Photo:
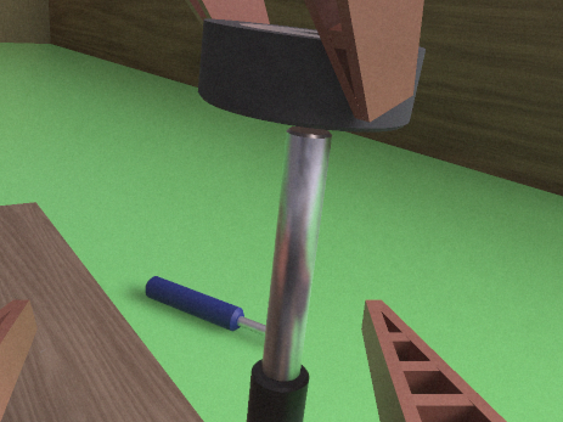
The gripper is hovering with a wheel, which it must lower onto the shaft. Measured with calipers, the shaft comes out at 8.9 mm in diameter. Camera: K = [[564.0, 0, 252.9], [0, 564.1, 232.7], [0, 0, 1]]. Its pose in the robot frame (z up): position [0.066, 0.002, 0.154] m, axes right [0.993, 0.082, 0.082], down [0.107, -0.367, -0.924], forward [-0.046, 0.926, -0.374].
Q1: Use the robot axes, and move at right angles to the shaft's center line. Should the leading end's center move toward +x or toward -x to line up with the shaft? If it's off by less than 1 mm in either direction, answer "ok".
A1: +x
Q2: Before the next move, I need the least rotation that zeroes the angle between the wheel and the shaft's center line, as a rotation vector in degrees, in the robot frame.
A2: [0, -2, 0]
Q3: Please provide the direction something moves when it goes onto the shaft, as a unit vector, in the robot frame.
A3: [0.00, 0.00, -1.00]
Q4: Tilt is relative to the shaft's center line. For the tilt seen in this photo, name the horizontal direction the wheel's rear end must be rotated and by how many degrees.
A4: Left, 2°
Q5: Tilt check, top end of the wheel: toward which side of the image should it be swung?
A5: Left
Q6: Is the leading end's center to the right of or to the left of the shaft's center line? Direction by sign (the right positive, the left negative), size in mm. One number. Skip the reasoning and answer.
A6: -1.9
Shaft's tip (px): (309, 130)
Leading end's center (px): (302, 107)
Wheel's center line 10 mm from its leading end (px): (310, 52)
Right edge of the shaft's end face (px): (329, 132)
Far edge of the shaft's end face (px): (309, 126)
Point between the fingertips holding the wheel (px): (311, 87)
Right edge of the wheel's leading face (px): (407, 122)
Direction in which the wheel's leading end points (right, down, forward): [-0.12, 0.92, 0.38]
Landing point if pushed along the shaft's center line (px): (299, 130)
